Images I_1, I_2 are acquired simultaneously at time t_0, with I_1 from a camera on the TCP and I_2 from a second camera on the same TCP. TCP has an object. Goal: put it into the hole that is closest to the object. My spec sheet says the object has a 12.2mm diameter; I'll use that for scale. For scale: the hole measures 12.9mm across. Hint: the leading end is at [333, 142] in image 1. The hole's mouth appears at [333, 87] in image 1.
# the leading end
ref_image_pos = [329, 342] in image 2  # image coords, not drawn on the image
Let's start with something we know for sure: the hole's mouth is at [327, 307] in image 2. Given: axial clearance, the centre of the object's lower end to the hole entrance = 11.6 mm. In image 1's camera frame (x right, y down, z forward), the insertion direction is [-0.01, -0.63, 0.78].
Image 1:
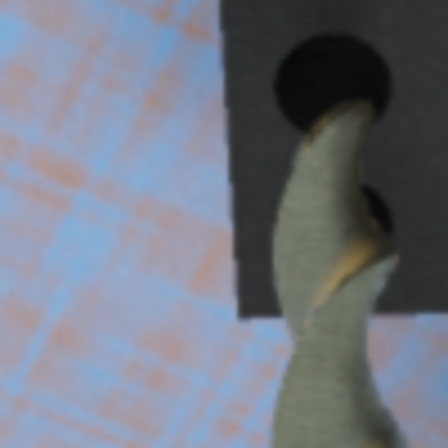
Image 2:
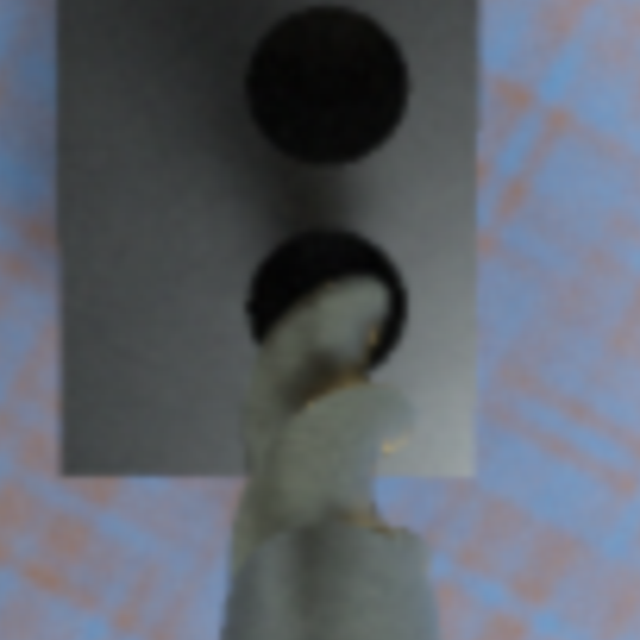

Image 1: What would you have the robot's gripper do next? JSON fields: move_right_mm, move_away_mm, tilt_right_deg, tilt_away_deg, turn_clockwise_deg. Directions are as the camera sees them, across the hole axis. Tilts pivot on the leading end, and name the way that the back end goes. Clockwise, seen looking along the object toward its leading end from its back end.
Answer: {"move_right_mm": 0.2, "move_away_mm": -0.1, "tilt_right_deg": 0, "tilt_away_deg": 0, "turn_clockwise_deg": 0}
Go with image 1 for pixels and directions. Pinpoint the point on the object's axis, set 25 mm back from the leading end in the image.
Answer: [336, 274]
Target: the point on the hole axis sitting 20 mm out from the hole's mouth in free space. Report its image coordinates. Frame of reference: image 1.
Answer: [336, 182]
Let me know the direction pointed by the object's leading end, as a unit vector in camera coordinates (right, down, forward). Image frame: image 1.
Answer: [-0.01, -0.63, 0.78]
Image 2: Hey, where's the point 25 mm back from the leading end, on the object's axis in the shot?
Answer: [329, 434]
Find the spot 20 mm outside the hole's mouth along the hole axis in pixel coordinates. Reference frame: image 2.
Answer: [326, 373]
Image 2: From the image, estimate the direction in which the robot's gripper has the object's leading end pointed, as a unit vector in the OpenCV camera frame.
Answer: [0.00, -0.17, 0.99]
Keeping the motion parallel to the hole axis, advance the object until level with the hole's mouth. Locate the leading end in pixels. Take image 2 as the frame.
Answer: [329, 305]
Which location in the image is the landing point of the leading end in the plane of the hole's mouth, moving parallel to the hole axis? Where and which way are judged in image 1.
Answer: [331, 88]
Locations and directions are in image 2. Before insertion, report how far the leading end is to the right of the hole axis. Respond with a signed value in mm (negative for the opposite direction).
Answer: 0.2
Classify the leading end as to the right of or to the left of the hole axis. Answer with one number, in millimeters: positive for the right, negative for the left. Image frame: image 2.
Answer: 0.2
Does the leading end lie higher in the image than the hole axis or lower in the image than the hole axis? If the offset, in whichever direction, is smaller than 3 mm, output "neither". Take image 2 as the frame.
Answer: neither
